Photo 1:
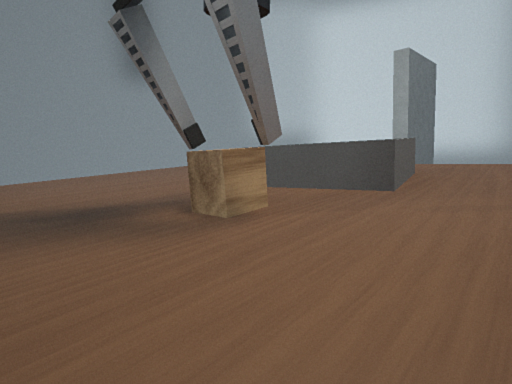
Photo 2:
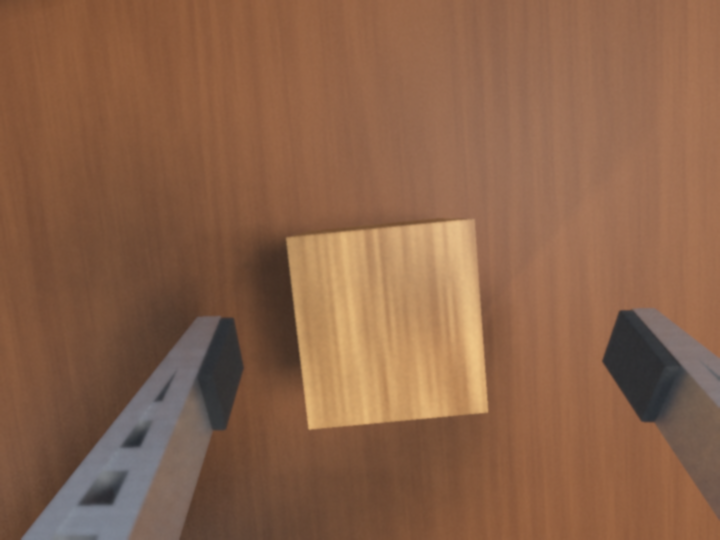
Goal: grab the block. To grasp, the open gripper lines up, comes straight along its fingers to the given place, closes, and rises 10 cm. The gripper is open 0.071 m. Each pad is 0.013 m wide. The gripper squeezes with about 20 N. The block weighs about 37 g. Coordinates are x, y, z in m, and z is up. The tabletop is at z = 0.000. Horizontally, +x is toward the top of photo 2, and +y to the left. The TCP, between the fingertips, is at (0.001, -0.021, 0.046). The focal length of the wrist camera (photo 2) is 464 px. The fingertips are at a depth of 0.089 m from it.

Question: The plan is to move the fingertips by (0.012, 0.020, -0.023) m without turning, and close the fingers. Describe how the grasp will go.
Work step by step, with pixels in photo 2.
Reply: Open fingertips: (178, 269) and (477, 263)
Their height above the table: 0.024 m
Way in: clear.
The fingers overlap it by 0.024 m from their tips.
Width at the pads: 0.037 m
Once gripped, the pads press on it head-on.
Weight: about 37 g
Center of mass: (383, 306)
The pads can hold that.
Answer: It's held firmly, and lifts cleanly.

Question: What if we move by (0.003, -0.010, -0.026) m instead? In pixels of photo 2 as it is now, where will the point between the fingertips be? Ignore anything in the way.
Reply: (450, 297)

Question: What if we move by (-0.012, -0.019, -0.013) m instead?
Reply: (498, 376)

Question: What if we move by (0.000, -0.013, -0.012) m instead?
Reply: (476, 324)
